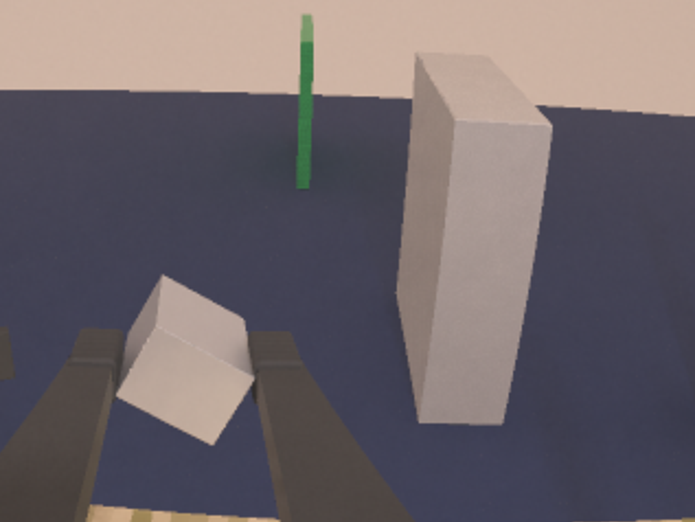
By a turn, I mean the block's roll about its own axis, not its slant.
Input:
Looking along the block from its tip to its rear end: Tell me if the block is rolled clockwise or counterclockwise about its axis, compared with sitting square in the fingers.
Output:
counterclockwise
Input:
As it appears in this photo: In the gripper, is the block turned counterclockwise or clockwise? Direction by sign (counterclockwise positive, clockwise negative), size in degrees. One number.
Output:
-28.6
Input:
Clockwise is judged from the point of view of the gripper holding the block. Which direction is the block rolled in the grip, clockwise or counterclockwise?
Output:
clockwise
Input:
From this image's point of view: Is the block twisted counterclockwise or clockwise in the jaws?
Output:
clockwise
